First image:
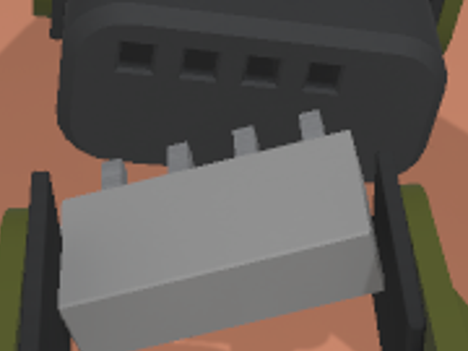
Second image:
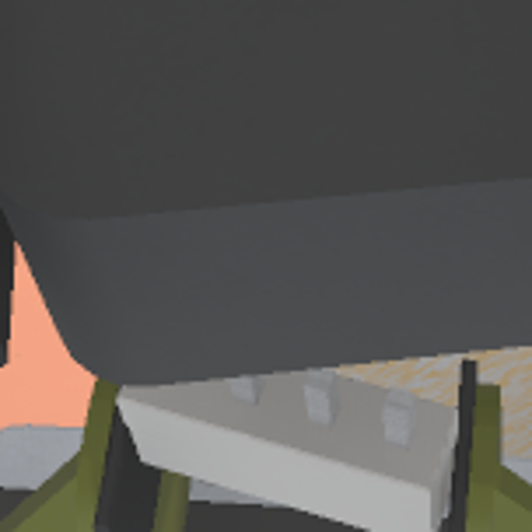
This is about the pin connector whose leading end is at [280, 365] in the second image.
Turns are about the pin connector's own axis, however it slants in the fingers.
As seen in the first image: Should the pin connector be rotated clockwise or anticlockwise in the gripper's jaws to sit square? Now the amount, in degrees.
Clockwise, 13 deg
